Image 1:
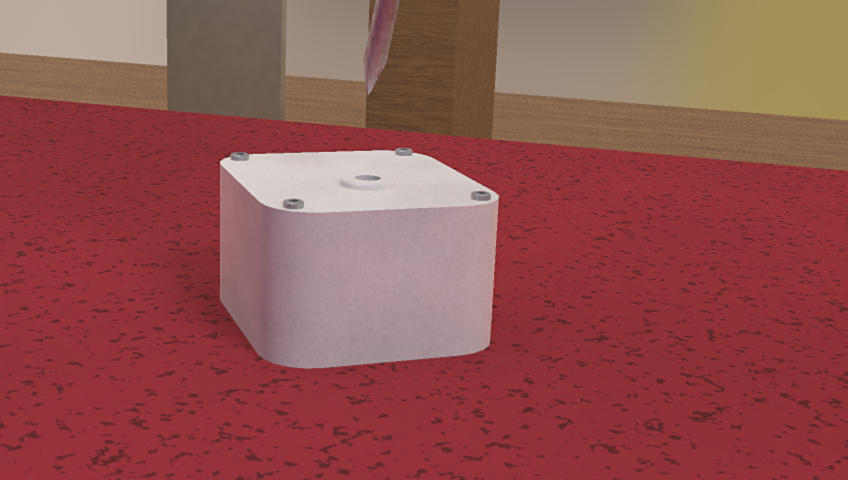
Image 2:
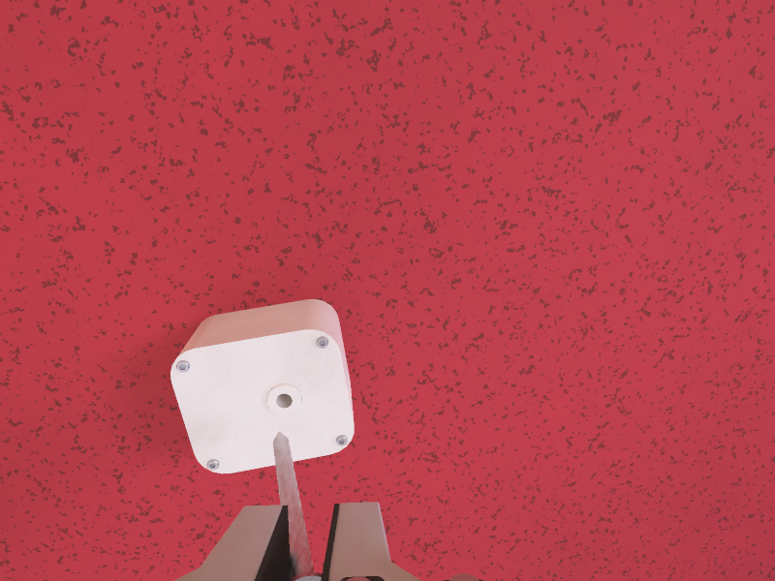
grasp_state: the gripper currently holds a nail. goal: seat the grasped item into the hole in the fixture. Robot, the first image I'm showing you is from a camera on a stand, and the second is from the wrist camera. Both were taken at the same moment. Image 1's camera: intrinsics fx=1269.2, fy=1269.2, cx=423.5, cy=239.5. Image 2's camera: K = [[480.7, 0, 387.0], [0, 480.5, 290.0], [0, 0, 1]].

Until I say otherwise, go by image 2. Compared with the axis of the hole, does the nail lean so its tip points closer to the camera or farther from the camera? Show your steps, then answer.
Tip at (279, 432)
50 mm back along its center line: (295, 532)
If it were straight, that would be at (256, 565)
The difference has a component of 31.8 px closer to the camera
At about 3.67 px/mm, that's 31.8 / 3.67 = 8.7 mm
Its back end leans asin(8.7 / 50) = 10° that way, so its tip points farther from the camera
=> farther
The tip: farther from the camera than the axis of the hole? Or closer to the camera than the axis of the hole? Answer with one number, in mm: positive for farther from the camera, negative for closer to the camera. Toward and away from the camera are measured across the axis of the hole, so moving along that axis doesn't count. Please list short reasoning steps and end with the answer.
Image 2: tip at (279, 432), hole at (284, 400)
Image 1: tip at (367, 93), hole at (367, 177)
Let g be the gap along the axis, d the offset away from image 2's camera, and s the offset to the right in image 2
s ≈ 0.1 mm
In image 2 it looks 9.8 mm out along the axis: 0.51 g + 0.86 d = 9.8
In image 1 it looks 17.7 mm out along the axis: 0.98 g - 0.21 s = 17.7
Solving: g = 18.1 mm, d = 0.7 mm
=> 0.7
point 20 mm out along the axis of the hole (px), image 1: (370, 85)
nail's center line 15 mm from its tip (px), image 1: (382, 25)
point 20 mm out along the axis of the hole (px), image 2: (278, 434)
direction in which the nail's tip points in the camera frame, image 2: [-0.28, -0.16, 0.95]
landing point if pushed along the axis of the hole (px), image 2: (284, 402)
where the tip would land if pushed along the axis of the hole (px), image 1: (365, 177)
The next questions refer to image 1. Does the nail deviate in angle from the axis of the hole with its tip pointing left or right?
left
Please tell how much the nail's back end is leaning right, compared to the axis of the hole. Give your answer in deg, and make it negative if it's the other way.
10
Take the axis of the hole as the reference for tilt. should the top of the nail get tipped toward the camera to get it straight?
no
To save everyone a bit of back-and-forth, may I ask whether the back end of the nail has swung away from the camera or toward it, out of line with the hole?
Toward
